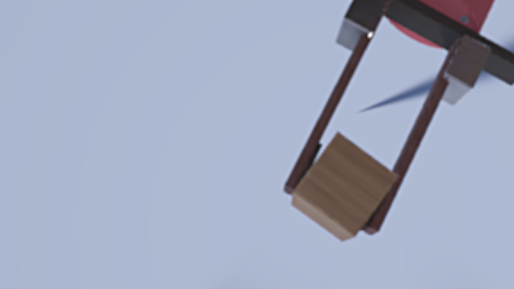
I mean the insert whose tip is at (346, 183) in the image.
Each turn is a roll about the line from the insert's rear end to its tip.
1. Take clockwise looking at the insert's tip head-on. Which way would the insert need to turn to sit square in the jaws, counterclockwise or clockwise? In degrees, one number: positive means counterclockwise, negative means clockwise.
9.5
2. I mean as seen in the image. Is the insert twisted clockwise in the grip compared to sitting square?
Yes
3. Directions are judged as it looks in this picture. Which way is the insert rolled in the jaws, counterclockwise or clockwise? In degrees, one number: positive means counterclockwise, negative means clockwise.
-9.5
